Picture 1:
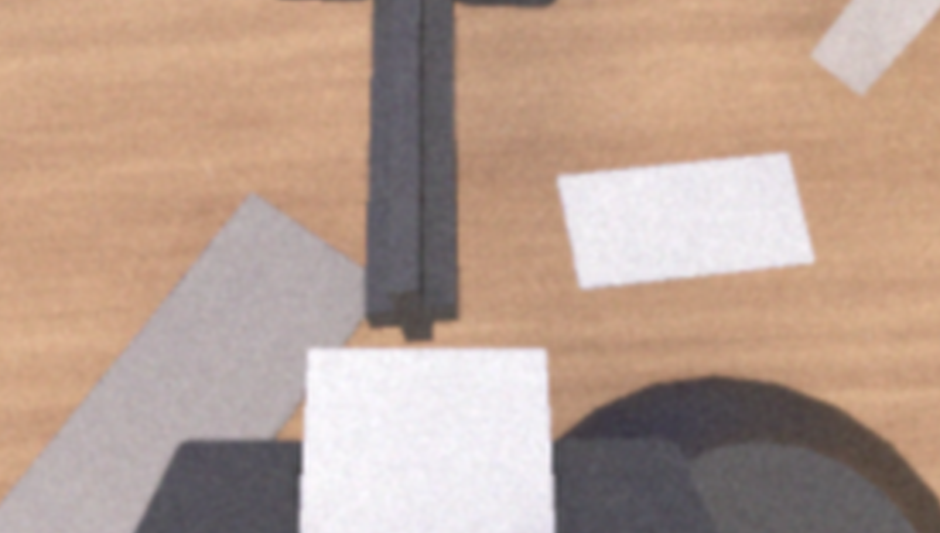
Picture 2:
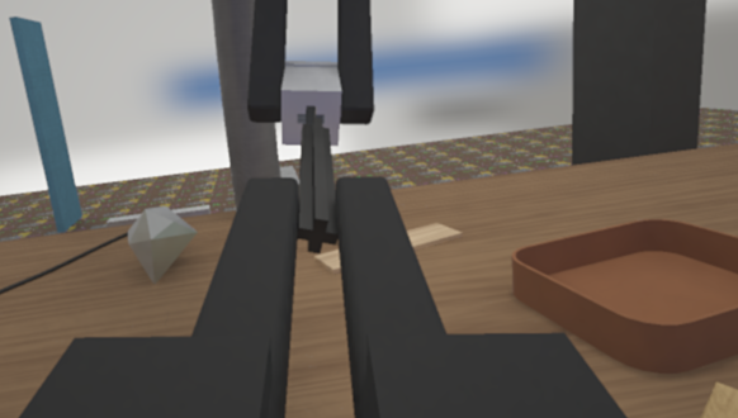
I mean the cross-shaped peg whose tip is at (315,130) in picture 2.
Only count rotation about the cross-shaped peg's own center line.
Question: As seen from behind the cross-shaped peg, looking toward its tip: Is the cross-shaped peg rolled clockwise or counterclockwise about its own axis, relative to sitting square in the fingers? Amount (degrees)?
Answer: Clockwise, 12 degrees
